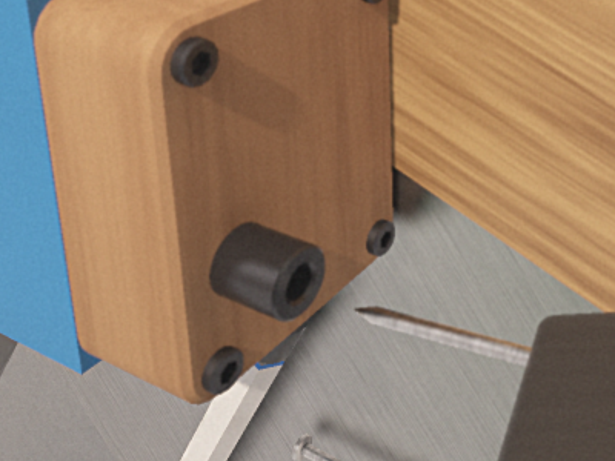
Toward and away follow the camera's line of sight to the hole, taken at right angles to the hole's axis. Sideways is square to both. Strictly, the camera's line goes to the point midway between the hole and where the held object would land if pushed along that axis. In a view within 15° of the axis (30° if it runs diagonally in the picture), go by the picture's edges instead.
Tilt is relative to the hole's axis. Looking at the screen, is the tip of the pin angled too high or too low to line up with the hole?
Too low

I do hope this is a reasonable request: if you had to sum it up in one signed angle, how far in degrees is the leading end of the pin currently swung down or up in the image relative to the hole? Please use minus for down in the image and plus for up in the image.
-5°

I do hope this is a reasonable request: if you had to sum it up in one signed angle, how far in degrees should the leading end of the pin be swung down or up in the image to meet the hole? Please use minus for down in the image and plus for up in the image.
+5°

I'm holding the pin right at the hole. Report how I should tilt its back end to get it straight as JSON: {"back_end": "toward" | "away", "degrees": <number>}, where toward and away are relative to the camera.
{"back_end": "away", "degrees": 5}

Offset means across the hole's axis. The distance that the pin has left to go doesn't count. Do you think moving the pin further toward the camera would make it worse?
No

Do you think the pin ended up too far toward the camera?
No
